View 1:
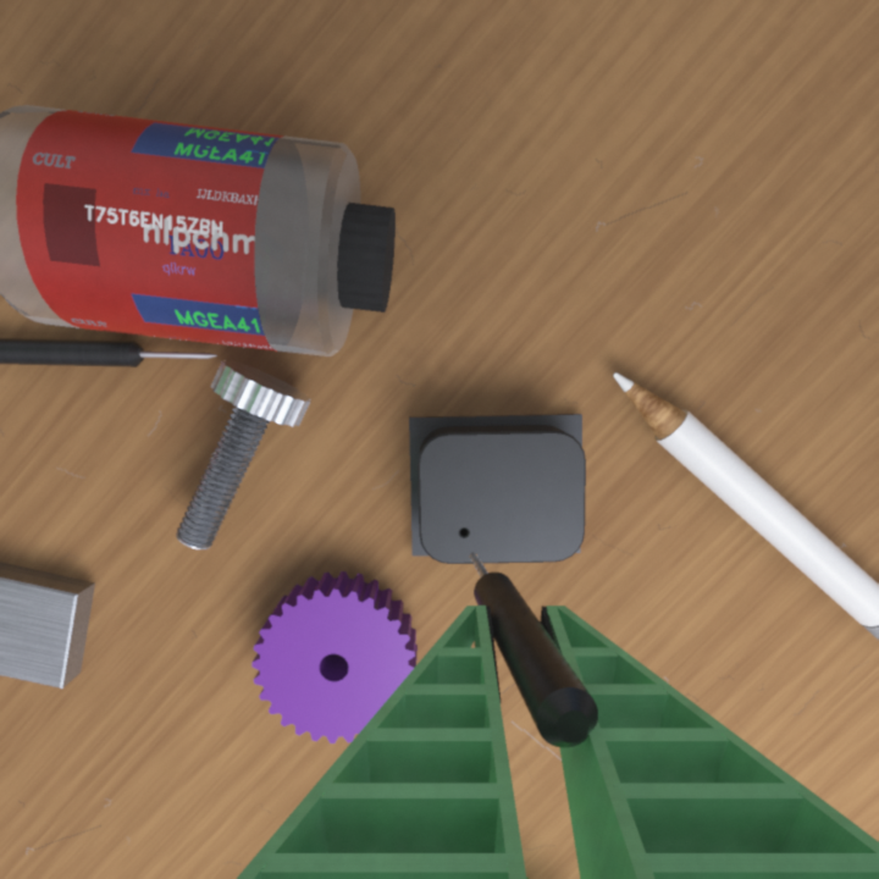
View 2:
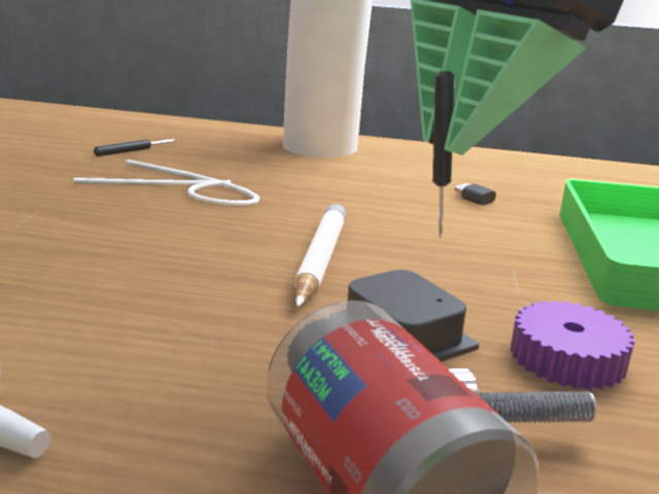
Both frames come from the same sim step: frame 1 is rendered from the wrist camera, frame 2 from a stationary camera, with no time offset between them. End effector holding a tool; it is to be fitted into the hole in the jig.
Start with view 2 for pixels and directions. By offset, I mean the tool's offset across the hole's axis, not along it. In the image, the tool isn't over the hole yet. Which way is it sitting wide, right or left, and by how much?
Left, 3 mm
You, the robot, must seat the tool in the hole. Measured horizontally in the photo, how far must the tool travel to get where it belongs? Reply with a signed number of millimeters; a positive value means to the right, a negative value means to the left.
+3 mm
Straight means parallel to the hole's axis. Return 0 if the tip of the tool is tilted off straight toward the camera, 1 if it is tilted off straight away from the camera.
0
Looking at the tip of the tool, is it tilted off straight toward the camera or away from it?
Toward
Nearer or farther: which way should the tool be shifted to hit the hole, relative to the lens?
Farther
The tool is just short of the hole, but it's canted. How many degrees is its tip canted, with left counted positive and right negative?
-5°
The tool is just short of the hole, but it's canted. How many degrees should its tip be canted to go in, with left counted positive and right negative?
+5°
